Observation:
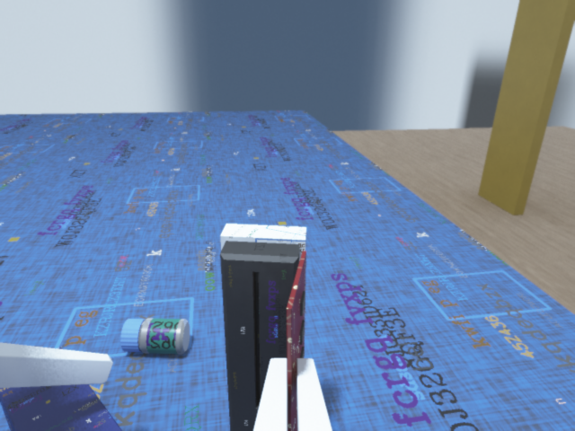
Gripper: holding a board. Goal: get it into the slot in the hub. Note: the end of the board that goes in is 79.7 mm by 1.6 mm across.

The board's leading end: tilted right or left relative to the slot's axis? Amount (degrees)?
5 deg right
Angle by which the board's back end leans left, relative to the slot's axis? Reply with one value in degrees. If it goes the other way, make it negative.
5
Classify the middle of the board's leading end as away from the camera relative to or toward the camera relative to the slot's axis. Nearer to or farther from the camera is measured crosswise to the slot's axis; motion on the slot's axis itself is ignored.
toward
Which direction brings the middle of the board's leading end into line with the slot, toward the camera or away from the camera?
away
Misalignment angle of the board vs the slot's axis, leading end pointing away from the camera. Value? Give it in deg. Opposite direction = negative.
-1
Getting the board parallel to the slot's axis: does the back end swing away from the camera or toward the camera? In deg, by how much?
1 deg toward
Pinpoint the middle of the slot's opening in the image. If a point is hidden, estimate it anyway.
[257, 346]
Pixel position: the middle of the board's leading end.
[303, 329]
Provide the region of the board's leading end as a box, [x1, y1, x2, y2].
[300, 254, 306, 392]
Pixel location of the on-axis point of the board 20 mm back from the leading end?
[296, 361]
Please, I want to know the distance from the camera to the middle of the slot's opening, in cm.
20.2 cm
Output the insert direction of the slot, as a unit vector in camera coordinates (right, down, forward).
[0.07, -0.39, 0.92]
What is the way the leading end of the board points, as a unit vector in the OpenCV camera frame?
[0.16, -0.39, 0.90]
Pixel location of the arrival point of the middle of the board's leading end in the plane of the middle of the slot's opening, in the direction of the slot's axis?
[303, 324]
